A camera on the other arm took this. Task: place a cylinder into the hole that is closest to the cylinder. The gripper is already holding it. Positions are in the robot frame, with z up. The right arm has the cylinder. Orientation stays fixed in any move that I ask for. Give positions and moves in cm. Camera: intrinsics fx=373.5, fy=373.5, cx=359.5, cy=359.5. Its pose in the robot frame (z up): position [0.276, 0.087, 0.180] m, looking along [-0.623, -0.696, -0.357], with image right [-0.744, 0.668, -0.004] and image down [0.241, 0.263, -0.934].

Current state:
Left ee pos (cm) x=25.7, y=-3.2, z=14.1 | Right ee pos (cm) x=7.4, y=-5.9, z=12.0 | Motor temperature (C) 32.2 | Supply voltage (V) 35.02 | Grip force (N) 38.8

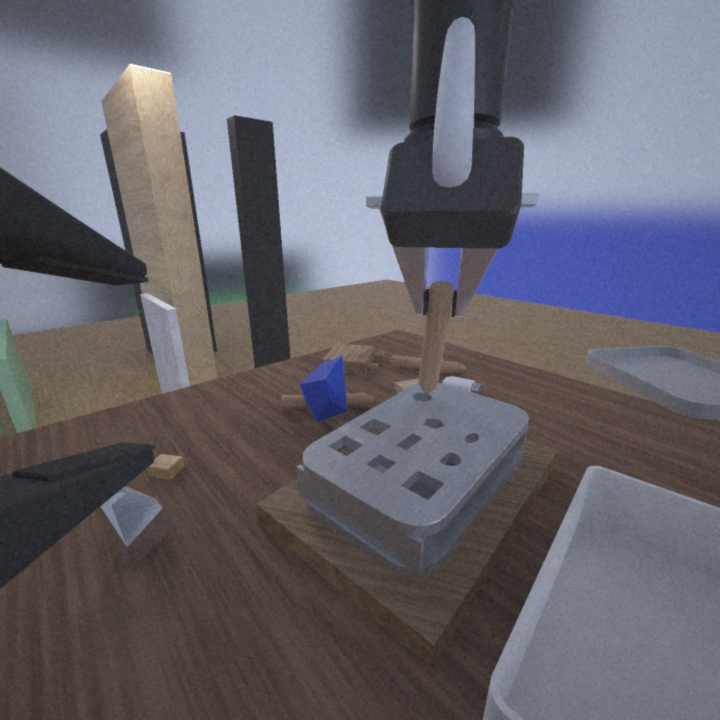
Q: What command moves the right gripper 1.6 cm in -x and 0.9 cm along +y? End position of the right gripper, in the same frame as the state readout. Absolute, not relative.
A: x=5.8, y=-5.0, z=12.0
